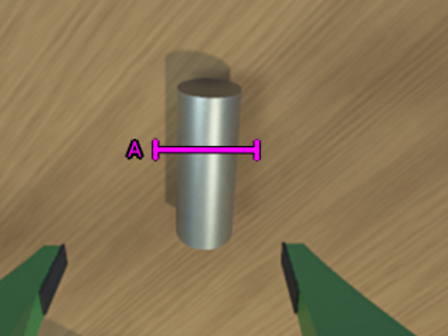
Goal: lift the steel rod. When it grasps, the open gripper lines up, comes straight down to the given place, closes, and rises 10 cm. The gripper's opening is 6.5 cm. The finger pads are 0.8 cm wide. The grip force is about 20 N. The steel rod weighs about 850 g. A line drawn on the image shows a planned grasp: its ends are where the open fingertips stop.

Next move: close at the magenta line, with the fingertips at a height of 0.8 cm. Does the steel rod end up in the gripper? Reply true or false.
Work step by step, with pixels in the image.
Open fingertips: (155, 149) and (256, 150)
Way in: clear.
The fingers overlap it by 2.9 cm from their tips.
Width at the pads: 3.7 cm
Once gripped, the pads press on it head-on.
Weight: about 850 g
Center of mass: (206, 163), 0.4 cm horizontally from the middle of where it's gripped
The pads can hold that.
Answer: true
